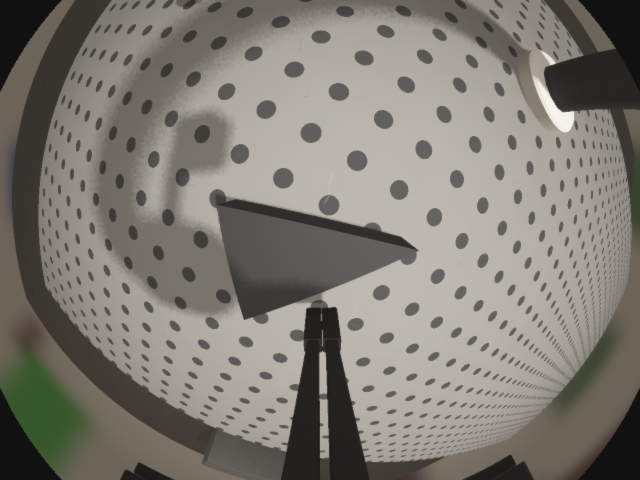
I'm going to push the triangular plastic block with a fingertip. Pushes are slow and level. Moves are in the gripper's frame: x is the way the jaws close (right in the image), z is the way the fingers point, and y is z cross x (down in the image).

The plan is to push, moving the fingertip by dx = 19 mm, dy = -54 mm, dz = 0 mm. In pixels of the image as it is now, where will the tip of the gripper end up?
(353, 233)

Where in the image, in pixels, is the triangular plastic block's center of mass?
(293, 254)

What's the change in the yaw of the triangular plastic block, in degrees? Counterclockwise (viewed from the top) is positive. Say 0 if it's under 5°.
31

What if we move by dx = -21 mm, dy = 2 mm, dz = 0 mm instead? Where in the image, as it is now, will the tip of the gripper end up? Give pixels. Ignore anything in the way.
(290, 316)
